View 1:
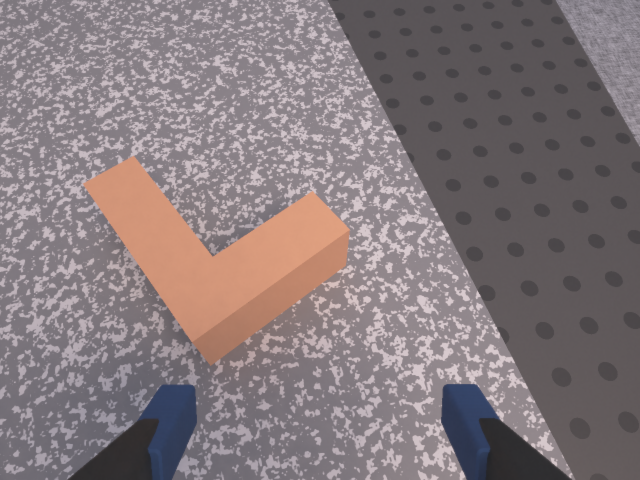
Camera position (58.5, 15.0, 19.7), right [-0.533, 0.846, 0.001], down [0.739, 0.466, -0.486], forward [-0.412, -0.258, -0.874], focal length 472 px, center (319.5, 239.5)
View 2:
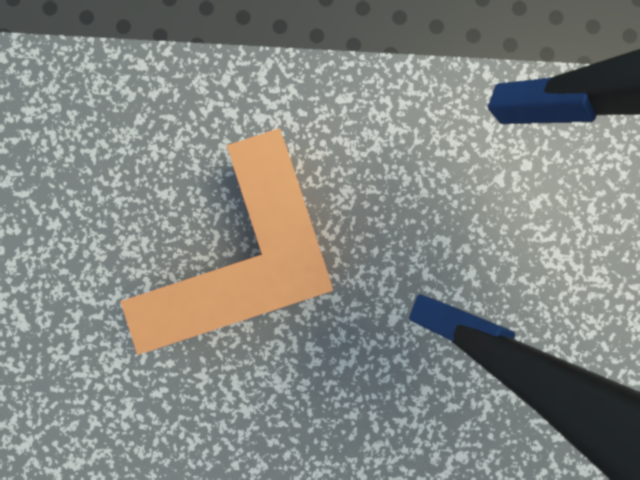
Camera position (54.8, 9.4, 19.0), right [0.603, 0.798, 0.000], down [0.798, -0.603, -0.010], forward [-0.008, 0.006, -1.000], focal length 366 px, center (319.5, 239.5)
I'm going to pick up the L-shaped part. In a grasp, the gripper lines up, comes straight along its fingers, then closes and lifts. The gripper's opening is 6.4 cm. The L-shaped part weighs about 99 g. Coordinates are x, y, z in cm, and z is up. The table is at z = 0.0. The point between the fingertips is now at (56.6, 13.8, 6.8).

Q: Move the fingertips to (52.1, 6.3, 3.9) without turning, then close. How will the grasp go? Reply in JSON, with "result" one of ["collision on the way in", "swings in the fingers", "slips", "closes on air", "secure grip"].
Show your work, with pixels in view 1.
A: Open fingertips: (136, 210) and (298, 210)
Their height above the table: 3.9 cm
Way in: clear.
Between the pads: nothing. They close 0.4 cm short of it.
Answer: {"result": "closes on air"}
